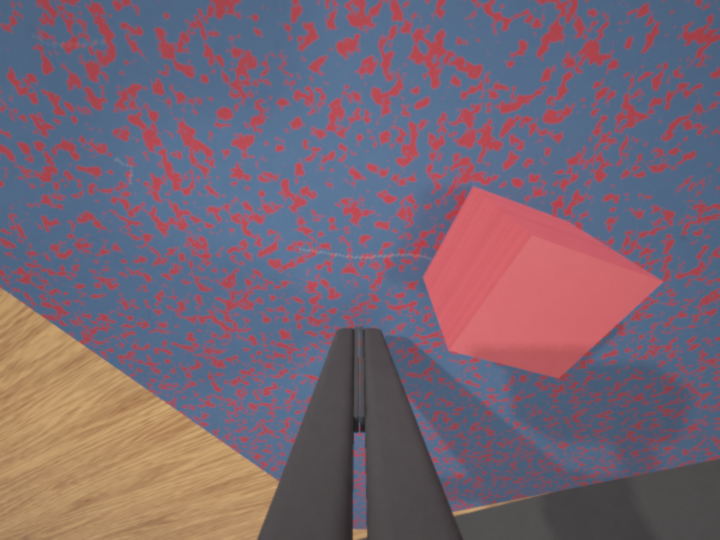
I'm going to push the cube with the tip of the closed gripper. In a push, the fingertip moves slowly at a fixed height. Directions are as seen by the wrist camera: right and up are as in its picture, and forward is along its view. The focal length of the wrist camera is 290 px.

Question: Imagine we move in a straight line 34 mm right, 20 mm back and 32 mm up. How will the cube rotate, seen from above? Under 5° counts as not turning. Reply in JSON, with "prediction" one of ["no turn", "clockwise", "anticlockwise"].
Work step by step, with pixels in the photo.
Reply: The push goes from (358, 334) to (486, 228).
In the photo, it goes mostly right.
The center of mass is at (514, 278). Projected to the push's height, it's at (506, 269).
The push's line passes above the center of mass.
Pushing right, above the center of mass, turns it clockwise.
Answer: {"prediction": "clockwise"}
